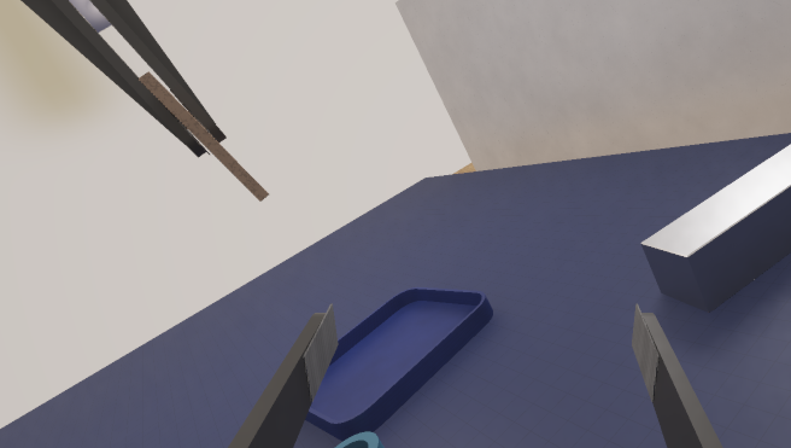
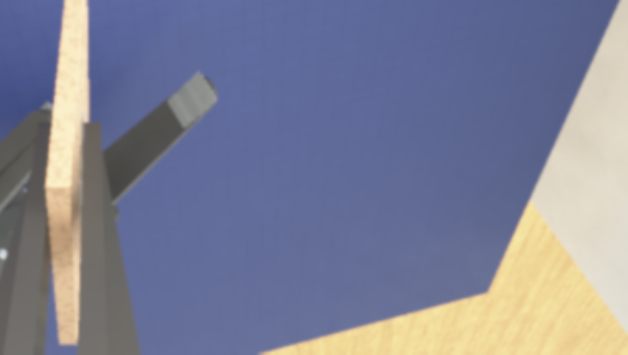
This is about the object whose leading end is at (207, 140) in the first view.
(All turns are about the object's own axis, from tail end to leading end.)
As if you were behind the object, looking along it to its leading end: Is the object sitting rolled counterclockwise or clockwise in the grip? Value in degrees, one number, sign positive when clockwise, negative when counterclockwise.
3
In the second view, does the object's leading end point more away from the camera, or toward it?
Away
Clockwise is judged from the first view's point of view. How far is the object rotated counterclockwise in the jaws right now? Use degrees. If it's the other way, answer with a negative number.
3
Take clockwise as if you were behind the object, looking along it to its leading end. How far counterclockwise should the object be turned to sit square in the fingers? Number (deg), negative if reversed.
3
